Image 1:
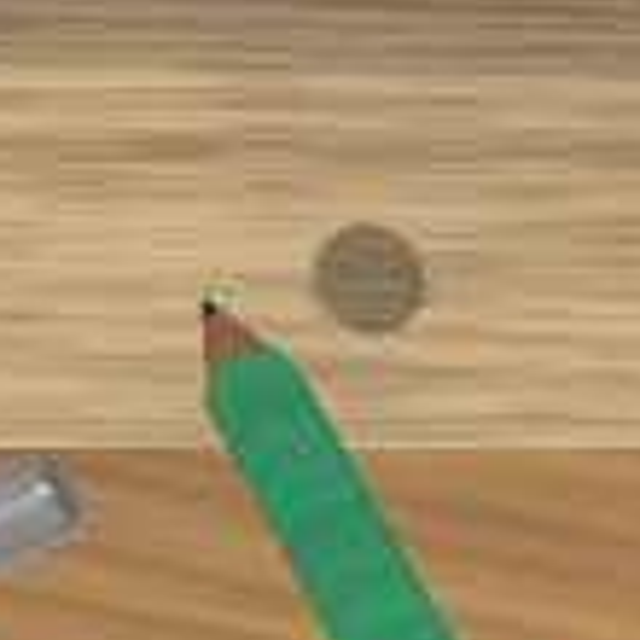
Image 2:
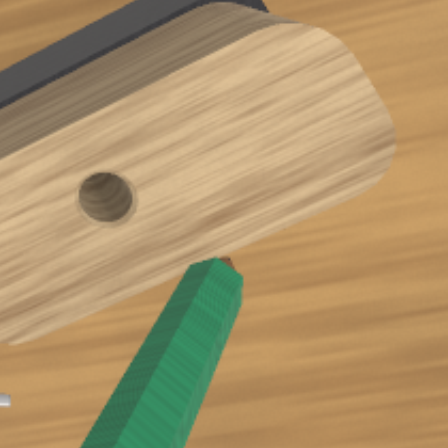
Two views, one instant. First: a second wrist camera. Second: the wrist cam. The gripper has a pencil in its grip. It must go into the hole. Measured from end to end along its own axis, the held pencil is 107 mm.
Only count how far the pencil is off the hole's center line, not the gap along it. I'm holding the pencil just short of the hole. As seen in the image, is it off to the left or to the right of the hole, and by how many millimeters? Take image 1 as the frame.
To the left, 14 mm
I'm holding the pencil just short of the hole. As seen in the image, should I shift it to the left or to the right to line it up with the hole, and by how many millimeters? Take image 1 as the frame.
To the right, 14 mm
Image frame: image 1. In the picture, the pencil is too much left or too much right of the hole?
Too much left
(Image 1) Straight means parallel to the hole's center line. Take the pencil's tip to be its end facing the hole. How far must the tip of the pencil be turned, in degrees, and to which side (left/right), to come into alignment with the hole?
23 degrees, right
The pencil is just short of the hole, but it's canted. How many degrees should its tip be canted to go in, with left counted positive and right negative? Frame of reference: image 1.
-23°
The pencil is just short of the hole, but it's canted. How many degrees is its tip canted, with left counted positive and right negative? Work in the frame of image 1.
+23°
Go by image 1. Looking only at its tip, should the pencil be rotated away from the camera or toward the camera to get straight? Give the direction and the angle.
Away from the camera, 10°
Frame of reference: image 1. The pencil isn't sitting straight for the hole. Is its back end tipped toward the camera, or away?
Away
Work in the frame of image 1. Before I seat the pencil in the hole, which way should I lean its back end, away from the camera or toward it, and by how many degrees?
Toward the camera, by 10 degrees.
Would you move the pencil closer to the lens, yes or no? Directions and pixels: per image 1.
No
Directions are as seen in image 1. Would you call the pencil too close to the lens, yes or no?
Yes
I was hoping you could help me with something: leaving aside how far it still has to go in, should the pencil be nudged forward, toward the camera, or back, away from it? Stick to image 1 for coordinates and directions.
back
